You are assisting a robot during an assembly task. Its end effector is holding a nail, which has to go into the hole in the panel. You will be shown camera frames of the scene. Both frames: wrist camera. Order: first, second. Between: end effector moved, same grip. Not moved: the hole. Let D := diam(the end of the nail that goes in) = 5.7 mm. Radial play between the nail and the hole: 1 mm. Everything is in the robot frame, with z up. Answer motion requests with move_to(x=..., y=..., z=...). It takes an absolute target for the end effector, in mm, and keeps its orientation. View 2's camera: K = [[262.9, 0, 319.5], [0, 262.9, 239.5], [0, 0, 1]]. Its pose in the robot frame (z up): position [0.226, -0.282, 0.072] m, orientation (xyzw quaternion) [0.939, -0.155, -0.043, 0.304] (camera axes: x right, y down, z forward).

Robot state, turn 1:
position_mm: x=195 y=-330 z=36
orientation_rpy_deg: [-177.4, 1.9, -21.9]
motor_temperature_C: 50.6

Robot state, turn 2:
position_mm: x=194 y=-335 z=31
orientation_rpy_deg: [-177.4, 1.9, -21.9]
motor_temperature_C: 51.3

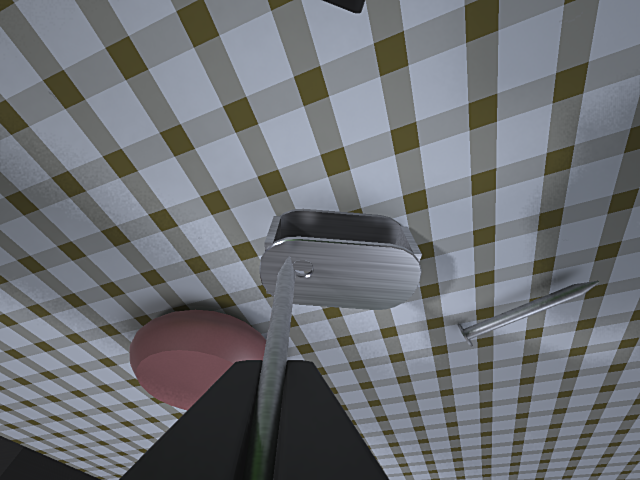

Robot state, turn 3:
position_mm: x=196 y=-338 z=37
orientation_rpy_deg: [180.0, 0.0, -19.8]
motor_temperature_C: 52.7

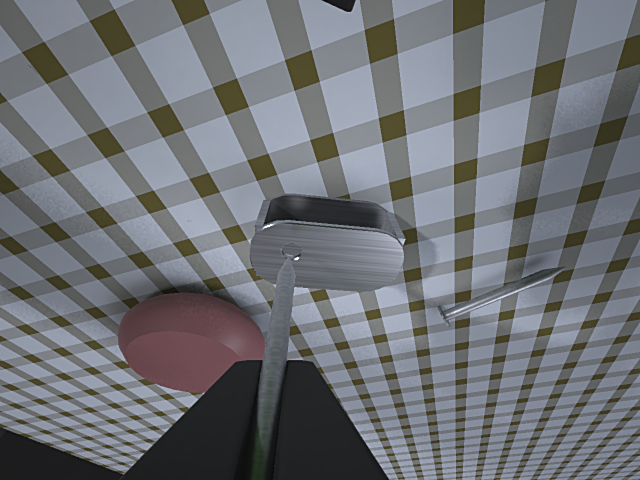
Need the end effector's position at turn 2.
x=194 y=-335 z=31
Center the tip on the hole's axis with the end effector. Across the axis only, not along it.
move_to(x=195, y=-342, z=37)
